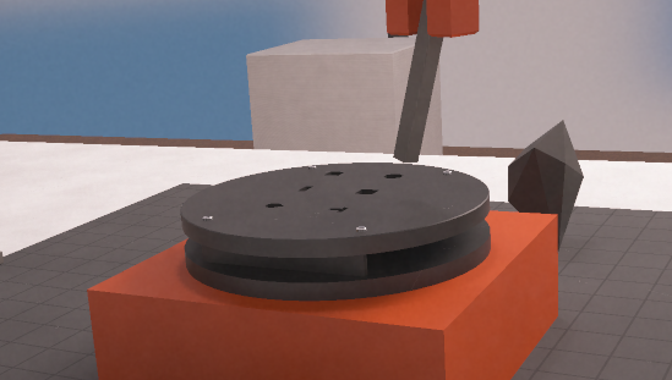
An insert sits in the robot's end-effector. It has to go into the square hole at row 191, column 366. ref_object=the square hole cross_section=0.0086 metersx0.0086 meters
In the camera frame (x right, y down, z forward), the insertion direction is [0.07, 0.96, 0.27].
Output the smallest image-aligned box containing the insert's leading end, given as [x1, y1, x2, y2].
[392, 155, 419, 163]
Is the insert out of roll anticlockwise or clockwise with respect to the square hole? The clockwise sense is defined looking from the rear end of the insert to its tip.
clockwise
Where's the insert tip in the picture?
[405, 159]
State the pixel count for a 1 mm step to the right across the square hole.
2.2
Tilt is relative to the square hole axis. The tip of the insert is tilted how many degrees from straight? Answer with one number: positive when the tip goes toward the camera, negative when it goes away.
-5°
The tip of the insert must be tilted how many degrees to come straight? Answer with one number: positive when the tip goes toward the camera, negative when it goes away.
+5°
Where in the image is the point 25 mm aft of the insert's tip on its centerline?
[416, 103]
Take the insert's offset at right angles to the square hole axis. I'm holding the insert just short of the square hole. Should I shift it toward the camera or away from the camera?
I should shift it away from the camera.
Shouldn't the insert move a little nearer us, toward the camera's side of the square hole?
No
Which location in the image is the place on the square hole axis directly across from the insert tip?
[364, 154]
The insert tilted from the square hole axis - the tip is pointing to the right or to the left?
left
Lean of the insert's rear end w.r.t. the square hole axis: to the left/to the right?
right
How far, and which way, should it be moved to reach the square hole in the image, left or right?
17.7 mm left
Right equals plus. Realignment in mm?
-17.7 mm
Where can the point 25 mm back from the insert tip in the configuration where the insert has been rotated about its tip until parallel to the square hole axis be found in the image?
[403, 102]
